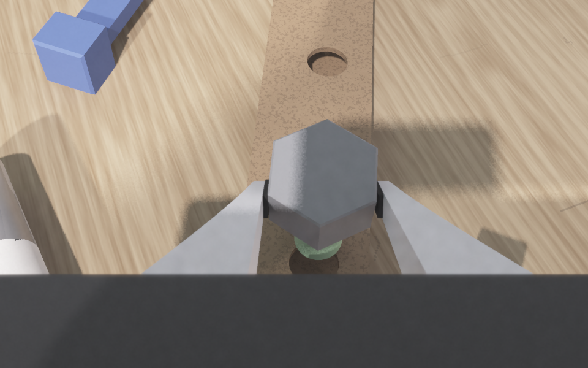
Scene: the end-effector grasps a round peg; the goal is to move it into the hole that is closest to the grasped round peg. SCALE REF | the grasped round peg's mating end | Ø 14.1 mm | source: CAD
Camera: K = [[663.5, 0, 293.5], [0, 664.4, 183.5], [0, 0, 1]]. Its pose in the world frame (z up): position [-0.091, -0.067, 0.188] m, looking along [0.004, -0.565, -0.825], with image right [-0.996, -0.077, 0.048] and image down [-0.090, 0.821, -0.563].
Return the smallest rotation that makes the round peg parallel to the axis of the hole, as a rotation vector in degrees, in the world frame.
[7, -2, 0]
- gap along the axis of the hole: 3.2 mm
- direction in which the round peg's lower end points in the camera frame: [0.00, 0.46, 0.89]
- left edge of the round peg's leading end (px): (294, 233)
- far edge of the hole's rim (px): (317, 241)
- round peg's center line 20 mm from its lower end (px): (320, 208)
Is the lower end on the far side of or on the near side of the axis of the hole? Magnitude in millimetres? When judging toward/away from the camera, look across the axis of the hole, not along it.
far side, 6.8 mm
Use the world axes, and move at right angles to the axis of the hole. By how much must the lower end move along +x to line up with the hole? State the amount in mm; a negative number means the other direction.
0.6
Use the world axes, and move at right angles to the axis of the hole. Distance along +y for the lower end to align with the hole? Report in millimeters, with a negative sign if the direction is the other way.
6.8
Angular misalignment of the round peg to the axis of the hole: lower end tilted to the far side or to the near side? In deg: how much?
far side, 7°
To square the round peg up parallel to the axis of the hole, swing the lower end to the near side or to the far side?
near side
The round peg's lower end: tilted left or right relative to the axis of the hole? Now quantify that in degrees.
right, 2°
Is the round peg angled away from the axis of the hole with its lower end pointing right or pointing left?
right
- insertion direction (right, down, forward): [-0.05, 0.56, 0.82]
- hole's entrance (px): (313, 262)
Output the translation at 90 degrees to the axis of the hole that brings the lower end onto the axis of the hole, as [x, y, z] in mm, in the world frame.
[0.6, 6.8, 0.0]
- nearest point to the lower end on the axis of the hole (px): (314, 257)
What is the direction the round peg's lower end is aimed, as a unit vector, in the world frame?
[-0.04, -0.13, -0.99]
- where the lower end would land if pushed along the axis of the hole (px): (317, 242)
